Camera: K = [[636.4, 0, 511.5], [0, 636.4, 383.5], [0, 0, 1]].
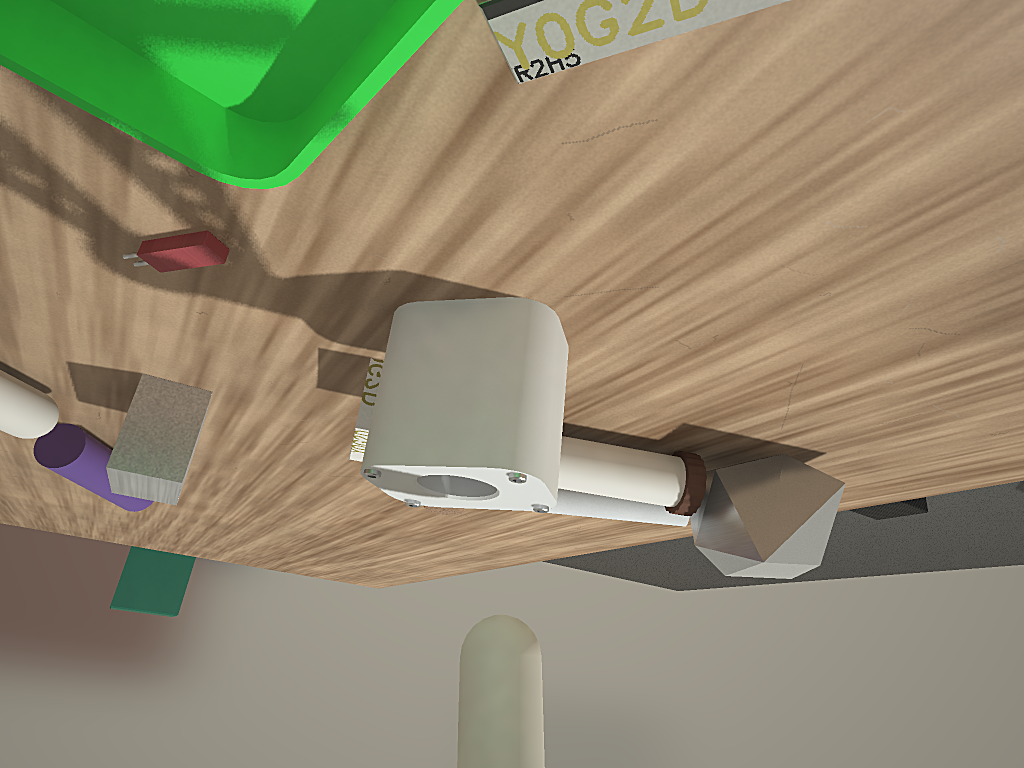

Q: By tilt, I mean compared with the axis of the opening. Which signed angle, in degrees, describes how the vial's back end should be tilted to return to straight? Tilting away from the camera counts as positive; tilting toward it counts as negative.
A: +2°

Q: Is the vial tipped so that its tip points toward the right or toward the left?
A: Its tip points toward the left.

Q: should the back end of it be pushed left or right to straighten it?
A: left

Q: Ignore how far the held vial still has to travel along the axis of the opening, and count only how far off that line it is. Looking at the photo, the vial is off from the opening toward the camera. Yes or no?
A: No

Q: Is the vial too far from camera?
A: Yes

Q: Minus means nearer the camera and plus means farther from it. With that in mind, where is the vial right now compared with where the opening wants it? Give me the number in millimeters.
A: +6.9 mm

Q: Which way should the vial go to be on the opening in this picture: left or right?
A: left
